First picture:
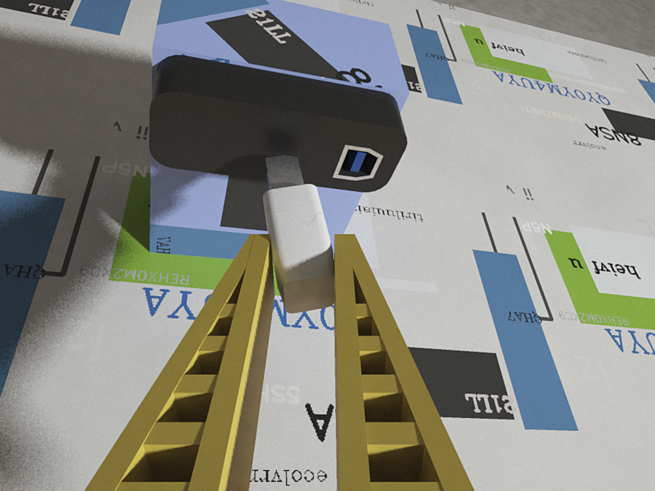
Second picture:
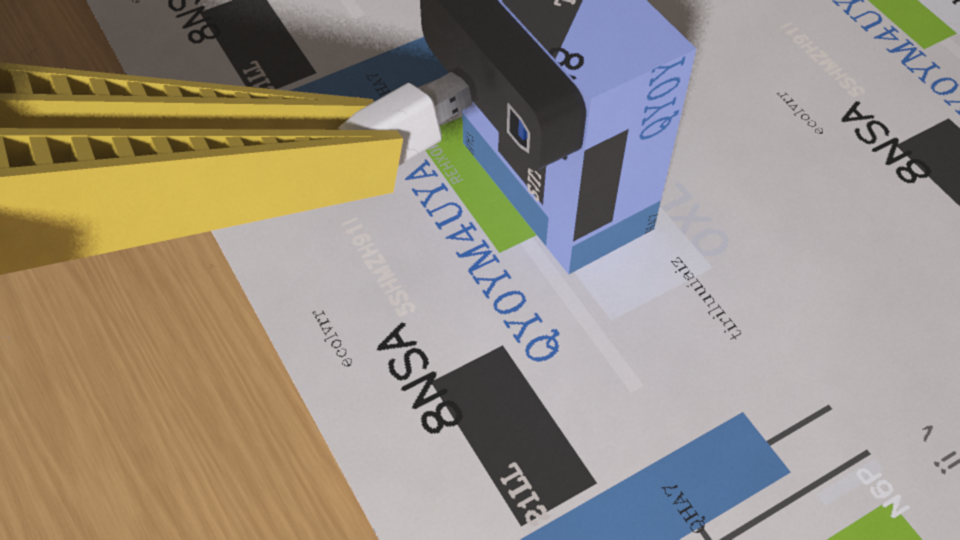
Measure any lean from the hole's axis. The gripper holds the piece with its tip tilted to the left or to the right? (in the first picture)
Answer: The tip is tilted to the left.
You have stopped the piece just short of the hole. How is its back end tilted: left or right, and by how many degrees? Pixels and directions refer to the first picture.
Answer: Right, 6°
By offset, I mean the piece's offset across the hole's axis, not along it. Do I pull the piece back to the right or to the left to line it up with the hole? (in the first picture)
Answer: right
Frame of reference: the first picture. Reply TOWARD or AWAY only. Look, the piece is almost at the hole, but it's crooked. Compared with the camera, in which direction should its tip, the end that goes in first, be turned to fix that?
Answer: AWAY
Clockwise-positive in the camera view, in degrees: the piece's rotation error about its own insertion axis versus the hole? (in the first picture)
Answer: -15°
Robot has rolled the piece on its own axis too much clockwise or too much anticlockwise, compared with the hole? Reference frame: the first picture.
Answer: anticlockwise
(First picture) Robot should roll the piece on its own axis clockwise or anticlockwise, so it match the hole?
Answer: clockwise
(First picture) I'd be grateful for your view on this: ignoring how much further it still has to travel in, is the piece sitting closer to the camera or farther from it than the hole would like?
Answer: closer
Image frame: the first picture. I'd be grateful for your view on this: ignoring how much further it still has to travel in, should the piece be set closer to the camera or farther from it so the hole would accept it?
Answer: farther
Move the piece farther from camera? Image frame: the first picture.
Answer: Yes
